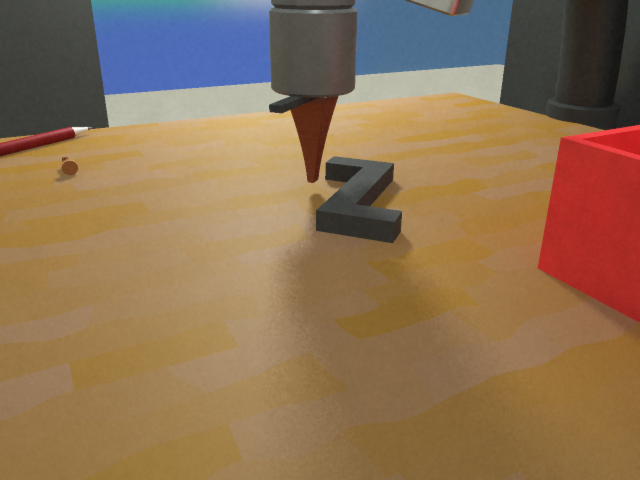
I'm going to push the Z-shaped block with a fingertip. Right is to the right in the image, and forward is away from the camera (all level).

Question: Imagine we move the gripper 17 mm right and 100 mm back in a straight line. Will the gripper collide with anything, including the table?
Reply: Yes
